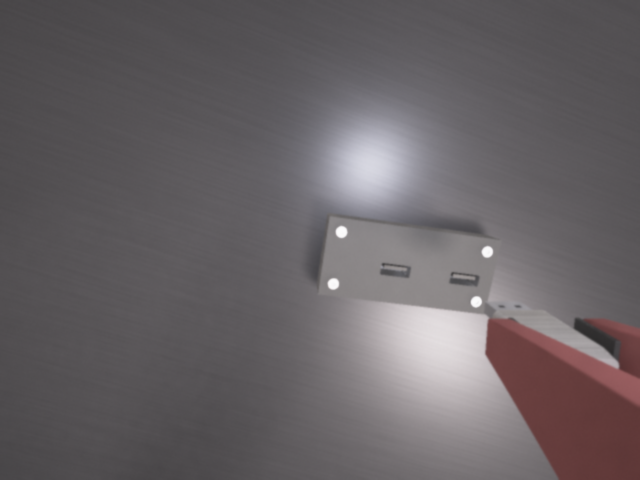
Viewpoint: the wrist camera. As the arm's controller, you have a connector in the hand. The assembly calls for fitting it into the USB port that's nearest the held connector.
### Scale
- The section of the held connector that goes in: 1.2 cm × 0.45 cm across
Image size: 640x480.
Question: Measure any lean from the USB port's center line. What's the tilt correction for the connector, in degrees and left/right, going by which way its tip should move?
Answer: 3° left
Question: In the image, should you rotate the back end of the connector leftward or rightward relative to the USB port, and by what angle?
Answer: Rightward, 3°
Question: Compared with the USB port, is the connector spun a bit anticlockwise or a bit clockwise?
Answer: anticlockwise
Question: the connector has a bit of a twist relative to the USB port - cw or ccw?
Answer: ccw
